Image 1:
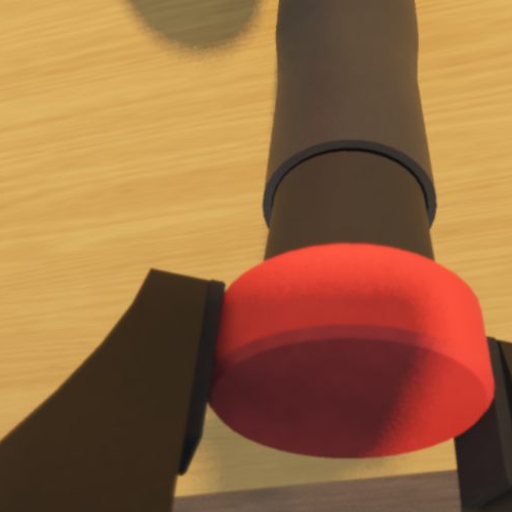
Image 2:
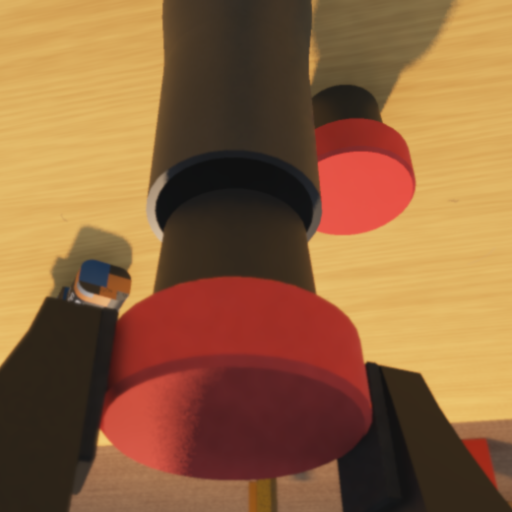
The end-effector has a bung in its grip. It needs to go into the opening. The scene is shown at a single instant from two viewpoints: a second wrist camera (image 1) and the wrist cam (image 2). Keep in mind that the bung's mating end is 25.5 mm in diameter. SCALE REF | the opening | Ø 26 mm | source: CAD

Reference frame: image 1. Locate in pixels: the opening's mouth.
[349, 211]
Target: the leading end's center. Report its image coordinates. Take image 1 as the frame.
[349, 208]
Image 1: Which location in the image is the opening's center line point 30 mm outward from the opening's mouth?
[352, 365]
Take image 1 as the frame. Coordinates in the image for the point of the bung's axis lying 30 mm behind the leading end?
[349, 379]
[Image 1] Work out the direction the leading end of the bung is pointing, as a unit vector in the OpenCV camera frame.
[0.00, -0.79, 0.62]
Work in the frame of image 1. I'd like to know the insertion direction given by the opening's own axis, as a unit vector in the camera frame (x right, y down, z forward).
[-0.01, -0.74, 0.67]
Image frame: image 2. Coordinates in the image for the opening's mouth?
[234, 216]
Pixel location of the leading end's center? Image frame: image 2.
[234, 242]
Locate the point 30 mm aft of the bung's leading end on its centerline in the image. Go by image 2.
[234, 405]
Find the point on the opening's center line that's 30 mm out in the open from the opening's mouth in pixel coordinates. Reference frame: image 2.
[231, 383]
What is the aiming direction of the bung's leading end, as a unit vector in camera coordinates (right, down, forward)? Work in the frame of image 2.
[0.00, -0.79, 0.62]
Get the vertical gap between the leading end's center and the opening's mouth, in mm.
2.9 mm
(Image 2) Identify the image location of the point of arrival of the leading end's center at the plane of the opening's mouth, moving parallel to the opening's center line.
[234, 229]
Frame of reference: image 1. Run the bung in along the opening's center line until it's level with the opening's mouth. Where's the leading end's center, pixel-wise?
[348, 196]
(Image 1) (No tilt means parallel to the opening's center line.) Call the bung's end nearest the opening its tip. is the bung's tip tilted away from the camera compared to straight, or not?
no
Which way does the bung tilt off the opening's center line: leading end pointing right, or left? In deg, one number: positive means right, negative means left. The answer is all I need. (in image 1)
1
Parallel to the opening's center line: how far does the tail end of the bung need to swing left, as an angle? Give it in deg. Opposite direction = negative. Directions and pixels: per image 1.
-1
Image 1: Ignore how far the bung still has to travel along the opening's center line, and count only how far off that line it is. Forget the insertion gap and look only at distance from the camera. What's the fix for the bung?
Move it away from the camera.
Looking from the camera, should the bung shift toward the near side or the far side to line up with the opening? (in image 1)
Far side
